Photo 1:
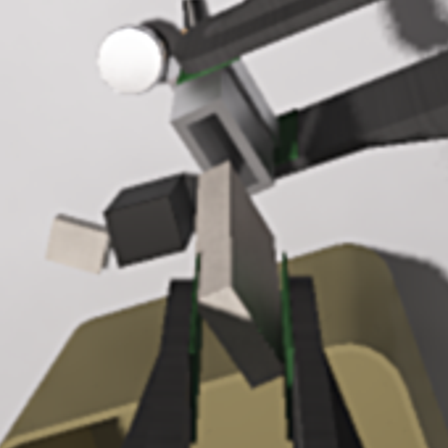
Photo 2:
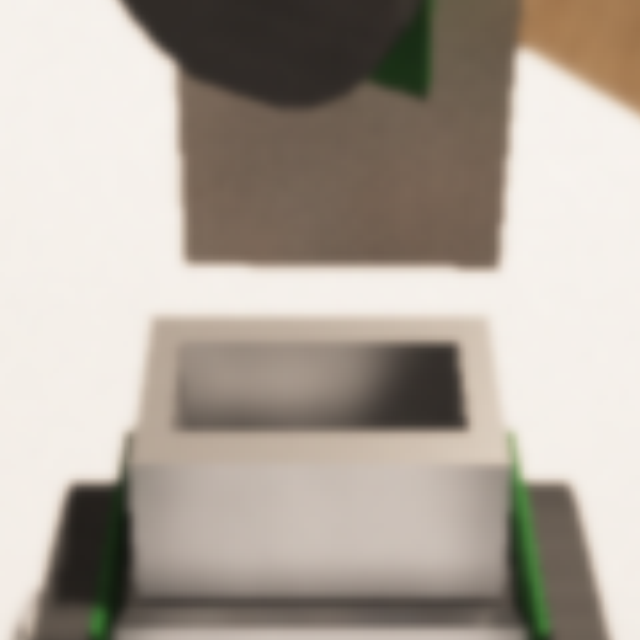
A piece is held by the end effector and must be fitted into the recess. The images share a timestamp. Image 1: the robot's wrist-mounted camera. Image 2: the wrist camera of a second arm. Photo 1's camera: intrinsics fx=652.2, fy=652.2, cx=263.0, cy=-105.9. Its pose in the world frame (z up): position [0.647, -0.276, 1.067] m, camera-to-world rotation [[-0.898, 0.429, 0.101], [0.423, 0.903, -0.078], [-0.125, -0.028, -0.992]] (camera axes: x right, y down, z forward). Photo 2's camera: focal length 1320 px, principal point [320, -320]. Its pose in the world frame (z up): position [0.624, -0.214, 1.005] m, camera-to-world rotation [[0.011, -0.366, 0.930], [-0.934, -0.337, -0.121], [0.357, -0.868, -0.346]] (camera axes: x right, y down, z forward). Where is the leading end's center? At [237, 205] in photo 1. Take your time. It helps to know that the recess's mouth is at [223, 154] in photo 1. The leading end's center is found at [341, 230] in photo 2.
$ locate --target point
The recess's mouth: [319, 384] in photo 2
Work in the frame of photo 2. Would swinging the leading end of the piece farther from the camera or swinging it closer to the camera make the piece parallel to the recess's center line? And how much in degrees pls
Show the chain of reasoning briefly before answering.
Leading end at [341, 230]
10 mm back along its center line: [343, 100]
If it were straight, that would be at [342, 97]
The difference has a component of 3.5 px closer to the camera
At about 11.39 px/mm, that's 3.5 / 11.39 = 0.3 mm
Its back end leans asin(0.3 / 10) = 2° that way, so its leading end points farther from the camera
Answer: closer, 2 degrees
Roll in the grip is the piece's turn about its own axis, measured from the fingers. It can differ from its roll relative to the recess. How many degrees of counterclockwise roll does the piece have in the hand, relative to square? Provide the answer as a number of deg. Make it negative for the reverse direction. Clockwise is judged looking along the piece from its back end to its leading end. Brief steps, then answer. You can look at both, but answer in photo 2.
Across its leading end, its midline runs from [188, 228] to [495, 232]
Square in the fingers, that would run from [210, 178] to [486, 288]
So it's rolled about 27° counterclockwise
Answer: +27
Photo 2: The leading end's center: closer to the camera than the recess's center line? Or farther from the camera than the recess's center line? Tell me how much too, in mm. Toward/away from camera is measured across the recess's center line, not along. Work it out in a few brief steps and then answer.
Photo 2: leading end at [341, 230], recess at [319, 384]
Photo 1: leading end at [237, 205], recess at [223, 154]
Let g be the gap along the axis, d the offset away from photo 2's camera, and s the offset to the right in photo 2
s ≈ 1.4 mm
In photo 2 it looks 8.3 mm out along the axis: 0.65 g + 0.76 d - 0.01 s = 8.3
In photo 1 it looks 2.9 mm across the axis (right is positive): -0.88 d - 0.48 s = 2.9
Solving: g = 17.5 mm, d = -4.1 mm
Answer: closer, 4.1 mm
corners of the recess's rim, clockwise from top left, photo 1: [185, 125], [215, 111], [259, 182], [230, 195]
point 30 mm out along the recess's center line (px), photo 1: [218, 277]
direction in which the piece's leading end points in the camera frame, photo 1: [-0.06, -0.28, 0.96]
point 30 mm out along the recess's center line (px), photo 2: [320, 19]
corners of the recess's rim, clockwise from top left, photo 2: [180, 341], [459, 341], [469, 430], [170, 430]
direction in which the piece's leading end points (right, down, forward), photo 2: [0.00, 0.92, 0.39]
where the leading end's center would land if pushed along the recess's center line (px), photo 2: [340, 438]
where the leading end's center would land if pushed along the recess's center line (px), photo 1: [237, 141]
